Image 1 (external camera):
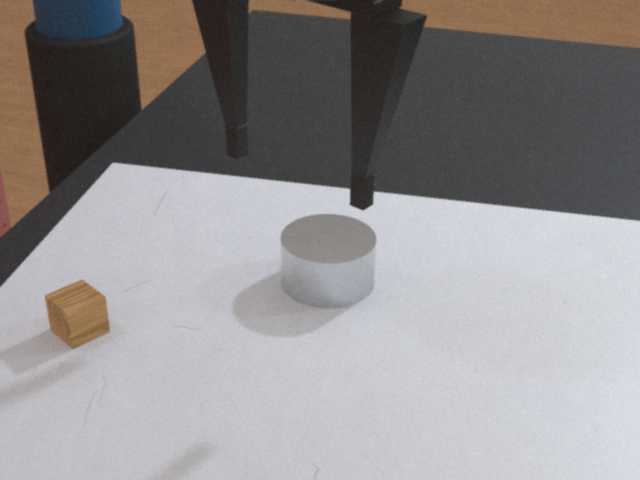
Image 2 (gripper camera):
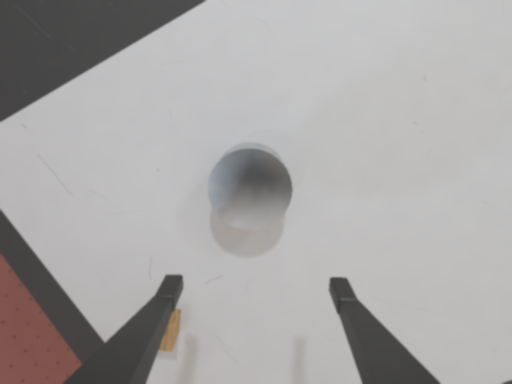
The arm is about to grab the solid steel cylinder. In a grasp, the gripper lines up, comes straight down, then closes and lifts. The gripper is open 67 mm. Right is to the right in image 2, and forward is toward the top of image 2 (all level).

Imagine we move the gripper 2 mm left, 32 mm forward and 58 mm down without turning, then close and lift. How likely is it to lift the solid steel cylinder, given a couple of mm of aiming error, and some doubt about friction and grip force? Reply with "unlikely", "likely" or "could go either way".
likely

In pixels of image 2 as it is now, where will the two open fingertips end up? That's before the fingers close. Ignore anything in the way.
[198, 183] and [307, 185]

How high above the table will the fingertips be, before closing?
16 mm
